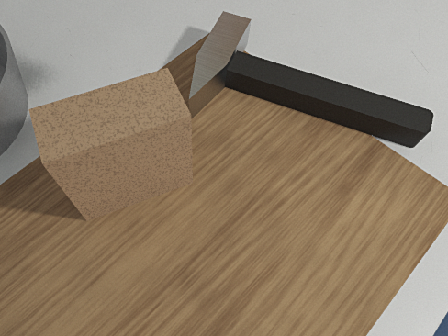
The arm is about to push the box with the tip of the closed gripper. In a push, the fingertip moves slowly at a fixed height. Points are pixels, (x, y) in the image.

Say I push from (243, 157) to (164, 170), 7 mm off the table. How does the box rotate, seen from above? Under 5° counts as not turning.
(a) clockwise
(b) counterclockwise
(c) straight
c
